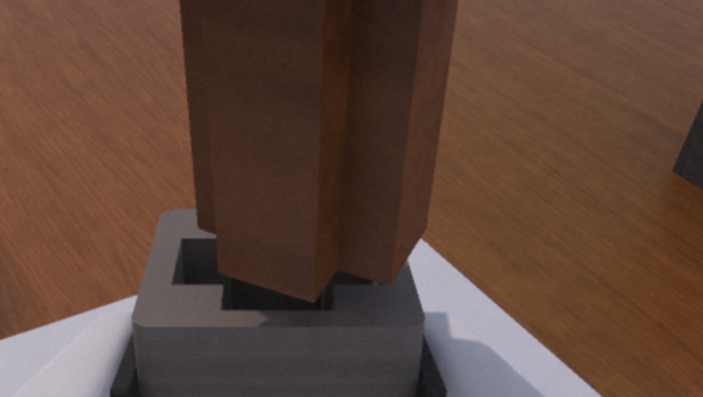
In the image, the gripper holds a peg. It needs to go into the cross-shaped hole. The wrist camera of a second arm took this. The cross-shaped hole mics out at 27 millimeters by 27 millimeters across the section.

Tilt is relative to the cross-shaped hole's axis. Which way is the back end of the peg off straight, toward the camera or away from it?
Toward the camera, by 11°.
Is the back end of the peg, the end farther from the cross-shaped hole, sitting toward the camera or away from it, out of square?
Toward the camera
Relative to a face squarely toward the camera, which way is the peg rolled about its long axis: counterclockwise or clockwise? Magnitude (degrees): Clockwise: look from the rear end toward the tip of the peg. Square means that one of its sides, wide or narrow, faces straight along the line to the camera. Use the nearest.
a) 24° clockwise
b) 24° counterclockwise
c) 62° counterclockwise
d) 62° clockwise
a
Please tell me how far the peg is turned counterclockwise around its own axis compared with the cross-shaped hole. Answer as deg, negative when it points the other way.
-27
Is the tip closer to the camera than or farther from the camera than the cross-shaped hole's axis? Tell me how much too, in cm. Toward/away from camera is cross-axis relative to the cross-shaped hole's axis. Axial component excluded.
Closer, 0.59 cm
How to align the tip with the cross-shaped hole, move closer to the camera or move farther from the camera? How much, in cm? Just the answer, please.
Farther, 0.59 cm
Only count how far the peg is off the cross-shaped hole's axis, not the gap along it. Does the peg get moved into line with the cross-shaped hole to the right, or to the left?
left
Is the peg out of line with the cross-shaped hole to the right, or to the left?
right
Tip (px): (311, 233)
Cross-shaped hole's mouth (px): (277, 260)
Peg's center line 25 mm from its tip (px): (317, 36)
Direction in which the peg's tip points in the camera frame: [0.01, 0.73, 0.68]
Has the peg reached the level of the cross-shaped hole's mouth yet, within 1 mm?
No
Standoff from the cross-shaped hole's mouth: 0.66 cm
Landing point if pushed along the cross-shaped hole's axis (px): (310, 281)
